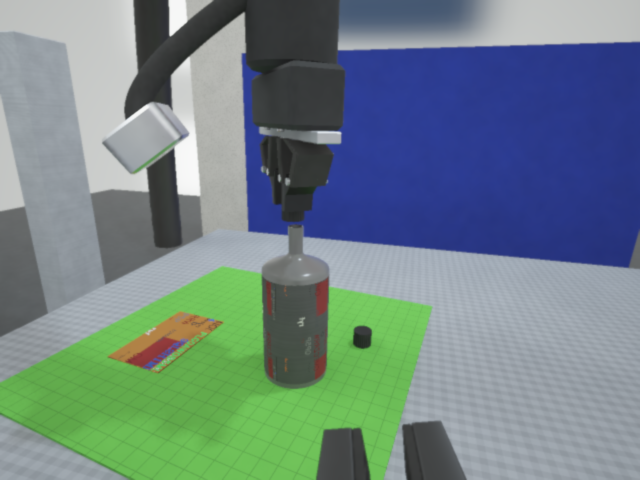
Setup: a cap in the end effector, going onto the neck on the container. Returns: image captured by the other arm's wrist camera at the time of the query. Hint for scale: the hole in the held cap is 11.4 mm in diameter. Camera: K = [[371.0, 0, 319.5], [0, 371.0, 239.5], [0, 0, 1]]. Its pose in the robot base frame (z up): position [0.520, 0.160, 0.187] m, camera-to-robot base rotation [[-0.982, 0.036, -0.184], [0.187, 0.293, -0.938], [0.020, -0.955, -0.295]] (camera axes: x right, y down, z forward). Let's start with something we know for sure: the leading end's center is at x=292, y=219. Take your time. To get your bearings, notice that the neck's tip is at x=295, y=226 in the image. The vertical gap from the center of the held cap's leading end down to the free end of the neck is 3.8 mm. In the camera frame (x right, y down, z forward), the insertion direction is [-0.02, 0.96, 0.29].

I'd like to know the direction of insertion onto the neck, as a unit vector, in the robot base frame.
[0.00, 0.00, -1.00]

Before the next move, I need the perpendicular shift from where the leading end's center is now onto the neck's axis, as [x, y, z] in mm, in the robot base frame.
[-1.5, 4.9, 0.0]

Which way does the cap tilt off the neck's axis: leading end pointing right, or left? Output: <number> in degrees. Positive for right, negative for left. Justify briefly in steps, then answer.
Leading end at x=292, y=219
10 mm back along its center line: x=292, y=205
If it were straight, that would be at x=292, y=205
The difference has a component of 0.1 px right
At about 1.4 px/mm, that's 0.1 / 1.4 = 0.1 mm
Its tail end leans asin(0.1 / 10) = 1° that way, so its leading end points left
=> -1

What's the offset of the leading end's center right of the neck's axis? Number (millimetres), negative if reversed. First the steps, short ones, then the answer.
Leading end at x=292, y=219, neck at x=295, y=226
Gap along the axis ≈ 3.8 mm
Pushed straight on, it lands at x=292, y=224
Its miss has a component of 2.9 px left
Scale that way ≈ 1.39 px/mm
Offset = 2.9 / 1.39 = 2.1 mm
=> -2.1

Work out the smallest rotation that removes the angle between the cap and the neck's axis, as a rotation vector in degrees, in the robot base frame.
[1, 0, 0]

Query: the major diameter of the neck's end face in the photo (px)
15 px

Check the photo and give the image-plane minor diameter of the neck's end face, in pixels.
4 px

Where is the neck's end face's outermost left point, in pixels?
x=288, y=226

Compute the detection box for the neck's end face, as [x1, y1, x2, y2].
[288, 224, 303, 228]

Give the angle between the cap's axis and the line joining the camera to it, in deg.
75 degrees

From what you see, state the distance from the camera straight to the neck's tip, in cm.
26.5 cm

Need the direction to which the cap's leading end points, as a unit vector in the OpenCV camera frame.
[-0.03, 0.95, 0.31]
